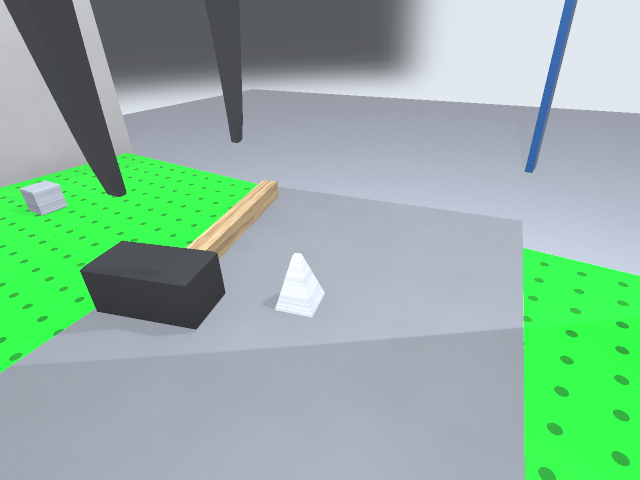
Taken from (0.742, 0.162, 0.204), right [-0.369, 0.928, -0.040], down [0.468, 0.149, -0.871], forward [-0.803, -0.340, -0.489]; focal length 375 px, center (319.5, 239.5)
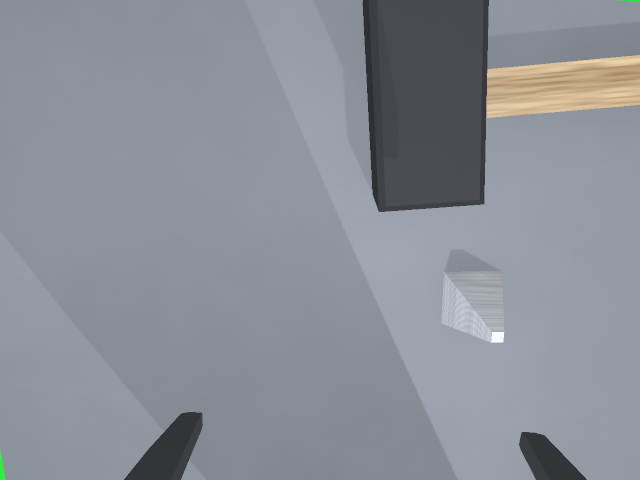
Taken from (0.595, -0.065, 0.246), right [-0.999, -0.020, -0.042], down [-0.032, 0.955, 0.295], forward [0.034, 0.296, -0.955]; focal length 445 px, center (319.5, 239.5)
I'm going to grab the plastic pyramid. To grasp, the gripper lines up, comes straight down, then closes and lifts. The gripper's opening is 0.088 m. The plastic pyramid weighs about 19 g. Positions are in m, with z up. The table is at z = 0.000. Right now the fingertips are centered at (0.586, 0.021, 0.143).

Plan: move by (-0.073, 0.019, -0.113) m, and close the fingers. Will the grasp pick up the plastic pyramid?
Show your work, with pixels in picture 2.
Open fingertips: (404, 310) and (572, 319)
Their height above the table: 0.030 m
Way in: clear.
The fingers overlap it by 0.017 m from their tips.
Width at the pads: 0.015 m
Once gripped, the pads press on it about 15° from head-on.
Weight: about 19 g
Center of mass: (478, 308), 0.004 m horizontally from the middle of where it's gripped
The pads can hold that.
Answer: Yes.

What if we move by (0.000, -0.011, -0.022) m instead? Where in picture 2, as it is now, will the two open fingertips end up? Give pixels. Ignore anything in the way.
(221, 343) and (497, 358)

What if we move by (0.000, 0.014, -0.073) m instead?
(252, 333) and (451, 344)

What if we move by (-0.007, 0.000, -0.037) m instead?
(251, 349) and (498, 362)

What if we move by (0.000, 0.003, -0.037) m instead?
(233, 357) and (478, 371)

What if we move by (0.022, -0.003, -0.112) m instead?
(222, 265) and (392, 273)
